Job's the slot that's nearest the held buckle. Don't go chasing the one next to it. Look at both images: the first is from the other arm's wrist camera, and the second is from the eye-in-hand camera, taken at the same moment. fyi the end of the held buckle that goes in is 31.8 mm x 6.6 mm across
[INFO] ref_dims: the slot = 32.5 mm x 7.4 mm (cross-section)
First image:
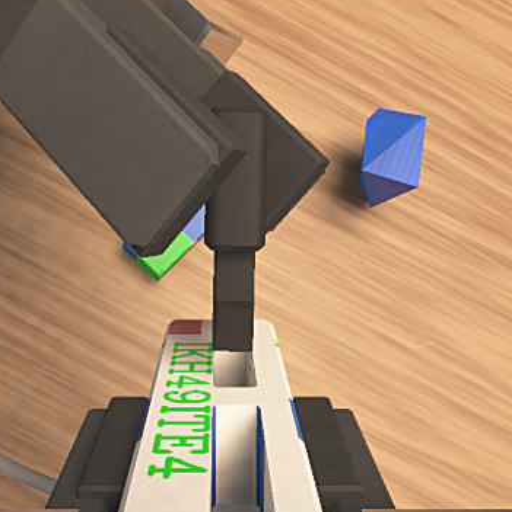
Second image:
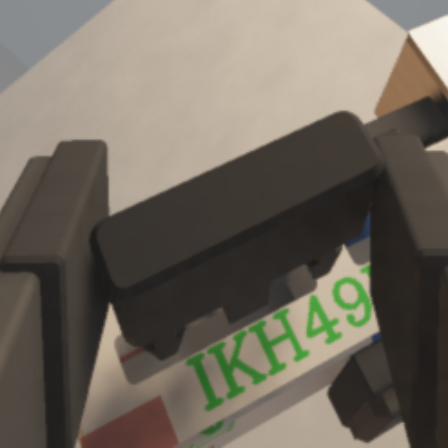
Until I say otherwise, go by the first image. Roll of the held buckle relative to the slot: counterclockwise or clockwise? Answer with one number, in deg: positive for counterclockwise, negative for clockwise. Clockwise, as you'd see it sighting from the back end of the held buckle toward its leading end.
-1

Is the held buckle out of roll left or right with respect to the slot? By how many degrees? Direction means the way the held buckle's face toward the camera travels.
Left, 1 degree

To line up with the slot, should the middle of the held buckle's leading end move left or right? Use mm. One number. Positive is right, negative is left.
0.2

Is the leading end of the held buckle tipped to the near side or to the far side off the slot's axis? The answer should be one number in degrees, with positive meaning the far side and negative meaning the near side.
-5

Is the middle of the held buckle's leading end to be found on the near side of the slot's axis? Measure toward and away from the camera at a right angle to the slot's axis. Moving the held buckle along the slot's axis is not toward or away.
Yes

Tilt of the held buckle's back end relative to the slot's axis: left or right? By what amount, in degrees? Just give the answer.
Right, 1 degree

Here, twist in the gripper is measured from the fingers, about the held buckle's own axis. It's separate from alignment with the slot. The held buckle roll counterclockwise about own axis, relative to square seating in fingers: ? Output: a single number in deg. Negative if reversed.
25

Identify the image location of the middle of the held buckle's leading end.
(232, 332)

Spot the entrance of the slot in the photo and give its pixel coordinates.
(233, 354)

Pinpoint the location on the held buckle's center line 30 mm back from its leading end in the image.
(235, 167)

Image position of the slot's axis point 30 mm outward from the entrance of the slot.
(233, 195)

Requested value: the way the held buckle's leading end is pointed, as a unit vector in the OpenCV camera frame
[-0.02, 1.00, 0.08]

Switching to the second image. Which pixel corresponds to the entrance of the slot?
(219, 312)

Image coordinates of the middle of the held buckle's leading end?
(239, 294)

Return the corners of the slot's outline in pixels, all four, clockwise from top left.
(111, 338), (298, 245), (320, 287), (129, 388)

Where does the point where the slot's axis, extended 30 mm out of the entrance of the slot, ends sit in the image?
(236, 240)

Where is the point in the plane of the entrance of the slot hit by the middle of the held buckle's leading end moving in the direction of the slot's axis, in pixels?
(236, 305)

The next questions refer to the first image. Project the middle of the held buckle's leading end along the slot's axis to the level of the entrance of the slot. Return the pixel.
(232, 360)
